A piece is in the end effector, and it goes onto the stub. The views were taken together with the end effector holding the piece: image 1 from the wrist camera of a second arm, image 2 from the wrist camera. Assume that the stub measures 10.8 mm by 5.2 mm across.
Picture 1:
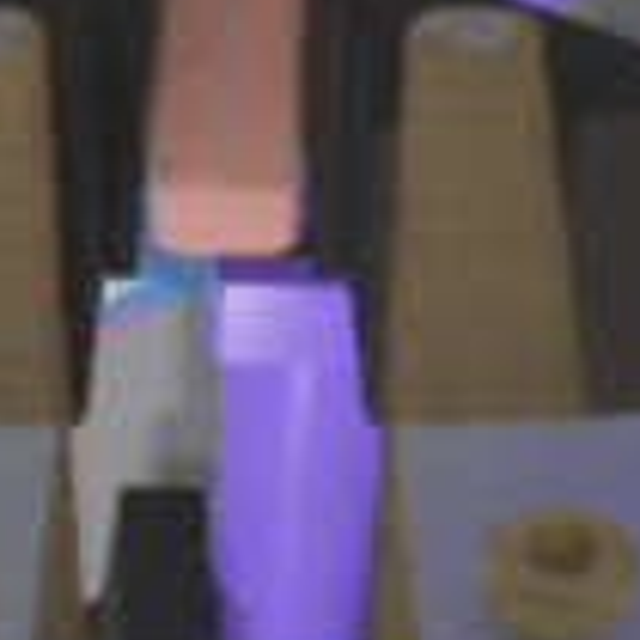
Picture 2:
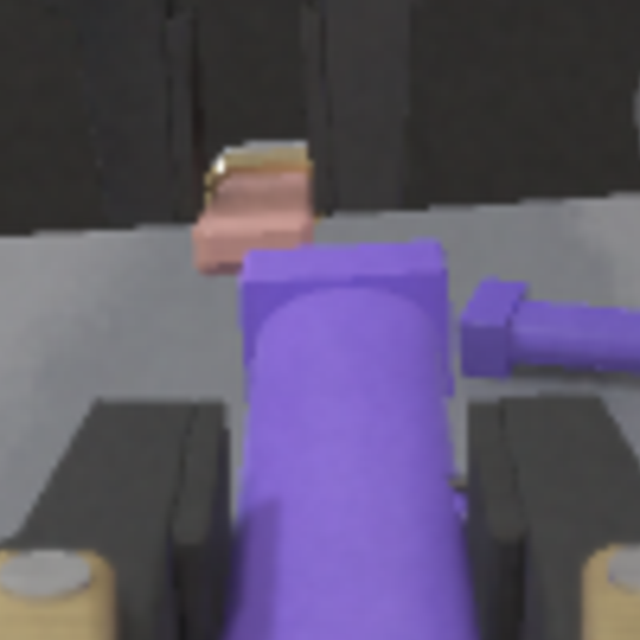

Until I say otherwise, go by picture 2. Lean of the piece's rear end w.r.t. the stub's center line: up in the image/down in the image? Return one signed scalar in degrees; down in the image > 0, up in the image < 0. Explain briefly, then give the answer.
Leading end at (346, 307)
50 mm back along its center line: (349, 581)
If it were straight, that would be at (367, 425)
The difference has a component of 160.4 px down in the image
At about 15.8 px/mm, that's 160.4 / 15.8 = 10.2 mm
Its rear end leans asin(10.2 / 50) = 12° that way, so its leading end points up in the image
Answer: 12
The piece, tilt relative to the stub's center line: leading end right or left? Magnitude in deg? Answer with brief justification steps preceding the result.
Leading end at (346, 307)
50 mm back along its center line: (349, 581)
If it were straight, that would be at (367, 425)
The difference has a component of 17.8 px left
At about 16.41 px/mm, that's 17.8 / 16.41 = 1.1 mm
Its rear end leans asin(1.1 / 50) = 1° that way, so its leading end points right
Answer: Right, 1 deg
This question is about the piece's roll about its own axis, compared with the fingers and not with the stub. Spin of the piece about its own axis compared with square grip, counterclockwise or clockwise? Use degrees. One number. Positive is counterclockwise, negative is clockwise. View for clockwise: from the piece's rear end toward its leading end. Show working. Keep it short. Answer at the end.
Across its leading end, its midline runs from (248, 313) to (445, 302)
Square in the fingers, that would run from (247, 308) to (445, 306)
So it's rolled about 3° counterclockwise
Answer: 3
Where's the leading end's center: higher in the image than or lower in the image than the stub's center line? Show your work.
Leading end at (346, 307), stub at (254, 247)
Gap along the axis ≈ 2.7 mm
Pushed straight on, it lands at (346, 303)
Its miss has a component of 56.7 px down in the image
Scale that way ≈ 11.22 px/mm
Offset = 56.7 / 11.22 = 5.1 mm
Answer: Lower
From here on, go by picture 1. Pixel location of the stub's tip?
(225, 242)
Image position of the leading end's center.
(326, 233)
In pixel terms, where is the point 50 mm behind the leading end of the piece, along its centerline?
(289, 600)
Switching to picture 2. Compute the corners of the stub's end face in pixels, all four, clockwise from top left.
(206, 235), (299, 229), (301, 258), (208, 264)
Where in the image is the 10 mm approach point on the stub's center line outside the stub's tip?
(251, 260)
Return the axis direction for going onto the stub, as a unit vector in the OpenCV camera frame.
[-0.05, -0.05, 1.00]
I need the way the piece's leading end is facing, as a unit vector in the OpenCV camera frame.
[-0.02, -0.25, 0.97]
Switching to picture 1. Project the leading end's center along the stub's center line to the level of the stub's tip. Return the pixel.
(327, 204)
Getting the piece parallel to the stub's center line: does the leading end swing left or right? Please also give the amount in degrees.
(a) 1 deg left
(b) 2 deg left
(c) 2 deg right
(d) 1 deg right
b
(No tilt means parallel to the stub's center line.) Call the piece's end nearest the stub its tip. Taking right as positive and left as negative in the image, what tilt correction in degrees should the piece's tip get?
-2°
